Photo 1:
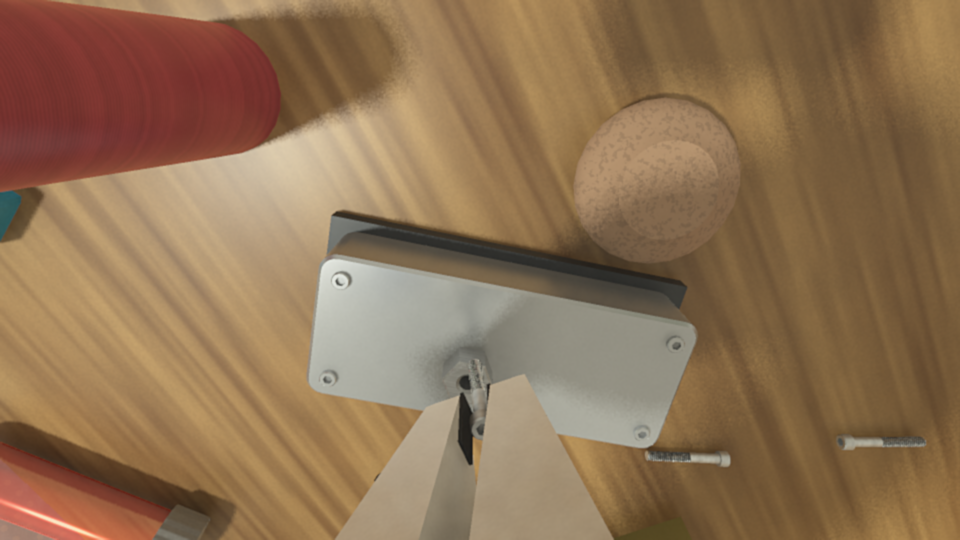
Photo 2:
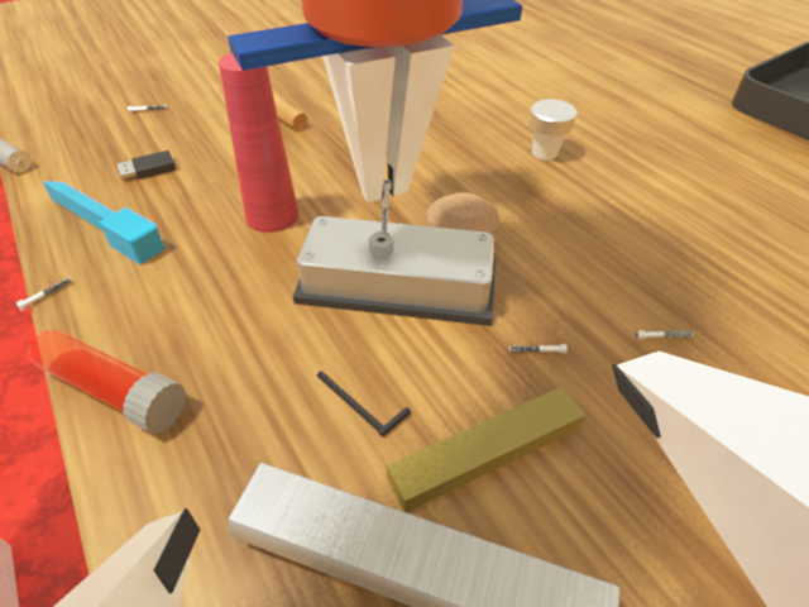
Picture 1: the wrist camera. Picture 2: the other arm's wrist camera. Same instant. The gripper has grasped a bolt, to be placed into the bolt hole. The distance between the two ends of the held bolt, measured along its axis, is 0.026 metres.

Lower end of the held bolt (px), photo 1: (474, 364)
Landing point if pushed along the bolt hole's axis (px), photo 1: (474, 364)
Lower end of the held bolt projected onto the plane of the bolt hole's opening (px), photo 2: (384, 231)
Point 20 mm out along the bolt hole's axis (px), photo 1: (466, 442)
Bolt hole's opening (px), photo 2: (381, 238)
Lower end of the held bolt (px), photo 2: (384, 230)
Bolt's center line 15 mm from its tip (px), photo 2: (385, 202)
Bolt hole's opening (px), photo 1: (467, 384)
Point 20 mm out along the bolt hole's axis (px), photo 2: (380, 202)
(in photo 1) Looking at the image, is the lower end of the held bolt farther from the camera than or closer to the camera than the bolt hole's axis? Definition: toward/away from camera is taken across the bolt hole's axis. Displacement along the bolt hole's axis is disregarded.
Closer
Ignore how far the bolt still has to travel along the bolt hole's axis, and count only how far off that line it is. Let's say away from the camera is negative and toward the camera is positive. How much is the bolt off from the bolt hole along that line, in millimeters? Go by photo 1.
+5 mm
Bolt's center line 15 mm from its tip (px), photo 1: (479, 398)
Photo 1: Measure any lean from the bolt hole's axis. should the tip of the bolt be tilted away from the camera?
no
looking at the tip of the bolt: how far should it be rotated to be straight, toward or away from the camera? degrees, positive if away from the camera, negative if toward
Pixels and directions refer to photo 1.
-4°
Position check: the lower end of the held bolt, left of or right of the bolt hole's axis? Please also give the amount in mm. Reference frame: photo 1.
2 mm right
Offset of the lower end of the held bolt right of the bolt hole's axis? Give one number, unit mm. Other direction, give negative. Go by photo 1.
2
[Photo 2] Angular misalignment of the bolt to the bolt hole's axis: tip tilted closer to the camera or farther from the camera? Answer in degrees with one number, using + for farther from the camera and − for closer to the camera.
-4
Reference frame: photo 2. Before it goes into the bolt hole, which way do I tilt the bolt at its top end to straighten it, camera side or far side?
Camera side
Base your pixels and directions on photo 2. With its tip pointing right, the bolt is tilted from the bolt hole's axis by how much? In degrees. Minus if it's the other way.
-3
